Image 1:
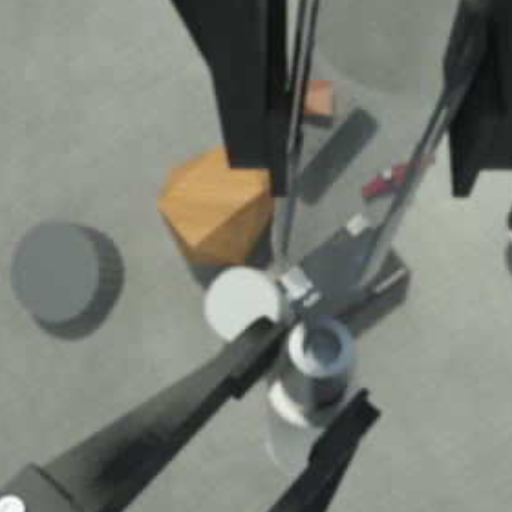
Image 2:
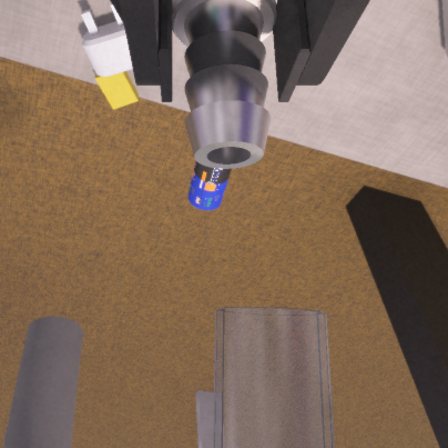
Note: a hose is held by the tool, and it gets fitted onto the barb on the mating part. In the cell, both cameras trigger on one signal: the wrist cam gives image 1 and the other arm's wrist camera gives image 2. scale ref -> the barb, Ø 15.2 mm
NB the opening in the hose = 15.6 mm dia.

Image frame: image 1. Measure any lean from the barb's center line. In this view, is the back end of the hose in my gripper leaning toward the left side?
No

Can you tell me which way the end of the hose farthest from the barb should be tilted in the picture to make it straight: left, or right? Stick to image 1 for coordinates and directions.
Left

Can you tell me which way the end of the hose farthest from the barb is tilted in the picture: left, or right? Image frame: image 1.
Right

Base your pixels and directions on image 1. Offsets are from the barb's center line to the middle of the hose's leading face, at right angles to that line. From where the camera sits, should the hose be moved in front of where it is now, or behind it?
in front

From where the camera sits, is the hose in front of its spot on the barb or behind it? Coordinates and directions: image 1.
behind

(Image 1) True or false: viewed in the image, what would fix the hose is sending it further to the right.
True
